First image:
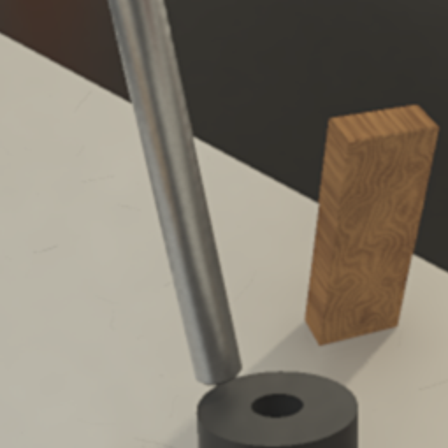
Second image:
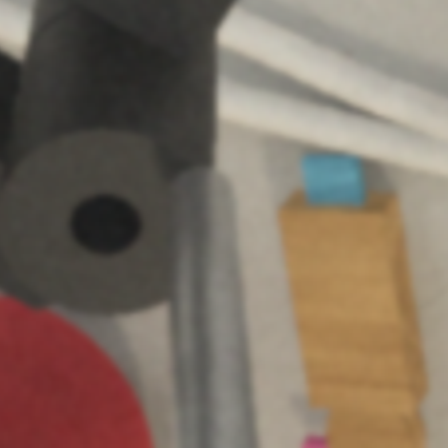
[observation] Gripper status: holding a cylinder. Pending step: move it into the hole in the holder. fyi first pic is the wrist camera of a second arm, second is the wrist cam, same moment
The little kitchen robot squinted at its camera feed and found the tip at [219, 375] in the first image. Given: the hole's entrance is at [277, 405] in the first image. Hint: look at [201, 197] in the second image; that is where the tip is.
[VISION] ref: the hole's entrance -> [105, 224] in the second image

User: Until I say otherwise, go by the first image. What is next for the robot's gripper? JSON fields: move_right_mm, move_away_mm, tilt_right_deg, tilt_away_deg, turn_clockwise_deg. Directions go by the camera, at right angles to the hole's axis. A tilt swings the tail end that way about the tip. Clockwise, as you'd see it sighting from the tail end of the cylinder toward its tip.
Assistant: {"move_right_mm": 6.0, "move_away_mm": -5.3, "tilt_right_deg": 9, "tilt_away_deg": 2, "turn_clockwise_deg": 0}
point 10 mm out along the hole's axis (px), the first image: [274, 313]
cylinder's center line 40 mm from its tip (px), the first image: [138, 11]
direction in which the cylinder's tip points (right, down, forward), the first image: [0.18, 0.96, 0.22]
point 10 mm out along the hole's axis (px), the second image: [98, 306]
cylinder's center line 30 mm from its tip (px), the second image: [213, 408]
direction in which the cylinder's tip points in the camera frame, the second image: [-0.03, -0.21, 0.98]
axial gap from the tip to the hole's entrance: 1.2 mm
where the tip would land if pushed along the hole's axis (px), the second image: [201, 188]
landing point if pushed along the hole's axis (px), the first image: [220, 385]
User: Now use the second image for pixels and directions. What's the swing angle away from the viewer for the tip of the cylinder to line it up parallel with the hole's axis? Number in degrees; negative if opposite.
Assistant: -9
